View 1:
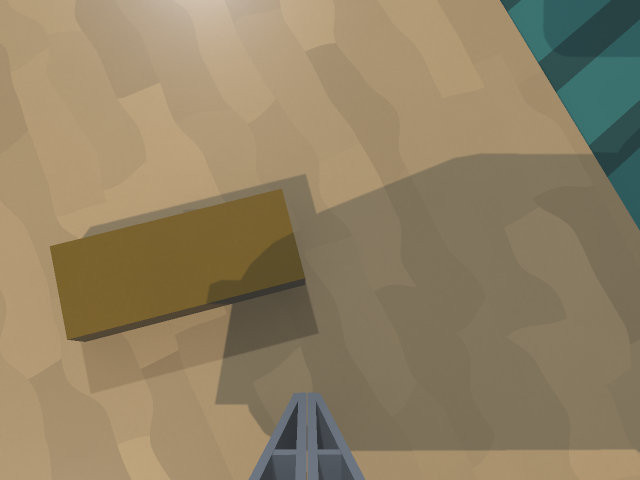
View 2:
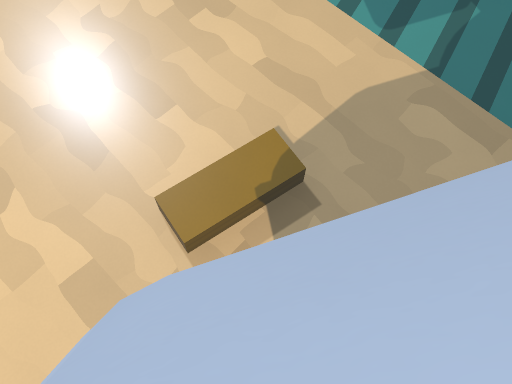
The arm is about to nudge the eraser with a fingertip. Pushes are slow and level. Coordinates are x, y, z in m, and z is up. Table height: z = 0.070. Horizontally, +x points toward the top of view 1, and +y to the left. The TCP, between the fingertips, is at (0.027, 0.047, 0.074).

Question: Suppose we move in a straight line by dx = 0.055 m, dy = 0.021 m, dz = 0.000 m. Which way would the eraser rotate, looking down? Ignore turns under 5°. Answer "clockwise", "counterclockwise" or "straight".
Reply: counterclockwise
